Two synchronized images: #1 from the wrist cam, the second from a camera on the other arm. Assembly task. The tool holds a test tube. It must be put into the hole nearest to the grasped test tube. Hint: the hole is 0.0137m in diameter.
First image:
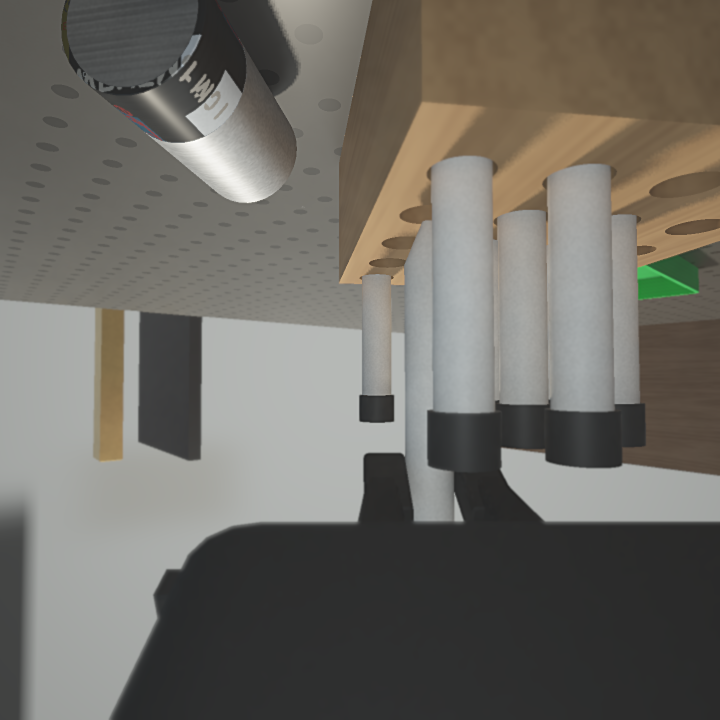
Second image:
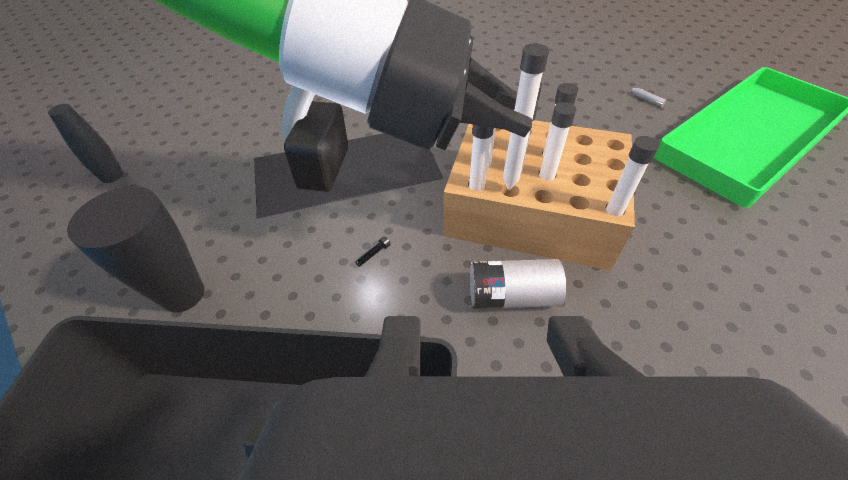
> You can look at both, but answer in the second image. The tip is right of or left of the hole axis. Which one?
left
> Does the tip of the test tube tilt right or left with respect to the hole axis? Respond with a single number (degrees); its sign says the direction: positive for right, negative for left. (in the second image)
-0.4
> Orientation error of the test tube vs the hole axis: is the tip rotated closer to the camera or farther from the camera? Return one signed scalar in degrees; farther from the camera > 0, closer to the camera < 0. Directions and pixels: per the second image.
-0.1
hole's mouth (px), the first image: (427,215)
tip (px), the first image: (427,222)
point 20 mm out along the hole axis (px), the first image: (427,296)
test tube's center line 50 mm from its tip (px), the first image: (429,428)
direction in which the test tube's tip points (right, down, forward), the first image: [0.00, -1.00, 0.02]
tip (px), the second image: (509,188)
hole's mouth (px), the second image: (510,190)
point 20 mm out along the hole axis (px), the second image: (514,169)
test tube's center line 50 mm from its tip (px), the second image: (520,130)
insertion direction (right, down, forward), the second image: [0.02, 0.63, 0.77]
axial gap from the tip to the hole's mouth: 2.1 mm
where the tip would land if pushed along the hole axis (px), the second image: (508,190)
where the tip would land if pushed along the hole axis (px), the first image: (427,213)
